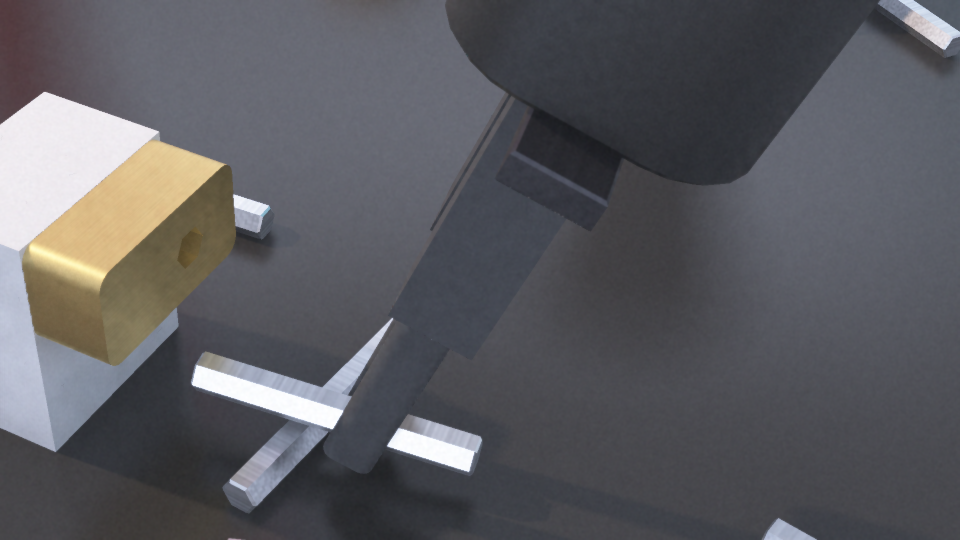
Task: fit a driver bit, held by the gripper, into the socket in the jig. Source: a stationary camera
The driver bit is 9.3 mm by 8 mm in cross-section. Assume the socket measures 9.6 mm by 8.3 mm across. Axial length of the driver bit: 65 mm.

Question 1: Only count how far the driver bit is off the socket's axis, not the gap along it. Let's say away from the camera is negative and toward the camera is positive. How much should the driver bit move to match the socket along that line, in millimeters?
+17.4 mm
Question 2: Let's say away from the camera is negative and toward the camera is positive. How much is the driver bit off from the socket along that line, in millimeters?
-17.4 mm
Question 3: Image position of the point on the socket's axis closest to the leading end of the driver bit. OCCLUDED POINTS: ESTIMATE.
(206, 253)
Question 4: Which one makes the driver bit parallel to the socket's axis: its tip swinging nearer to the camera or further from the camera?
further
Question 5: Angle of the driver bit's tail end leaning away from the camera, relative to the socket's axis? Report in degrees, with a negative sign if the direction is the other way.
+10
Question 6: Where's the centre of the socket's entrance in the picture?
(190, 247)
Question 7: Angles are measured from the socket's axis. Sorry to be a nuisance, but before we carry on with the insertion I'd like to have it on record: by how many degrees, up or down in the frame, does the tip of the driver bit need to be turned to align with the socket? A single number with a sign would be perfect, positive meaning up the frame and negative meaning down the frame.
+4°
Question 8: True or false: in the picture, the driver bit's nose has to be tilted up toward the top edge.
True
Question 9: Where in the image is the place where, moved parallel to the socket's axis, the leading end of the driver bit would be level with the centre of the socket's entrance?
(182, 363)
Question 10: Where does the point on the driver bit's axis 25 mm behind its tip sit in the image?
(304, 403)
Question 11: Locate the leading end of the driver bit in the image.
(198, 370)
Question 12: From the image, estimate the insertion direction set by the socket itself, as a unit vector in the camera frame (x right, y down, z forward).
[-0.90, -0.32, 0.30]
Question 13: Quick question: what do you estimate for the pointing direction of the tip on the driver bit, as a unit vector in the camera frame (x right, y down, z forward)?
[-0.95, -0.28, 0.13]
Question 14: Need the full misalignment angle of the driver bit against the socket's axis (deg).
11
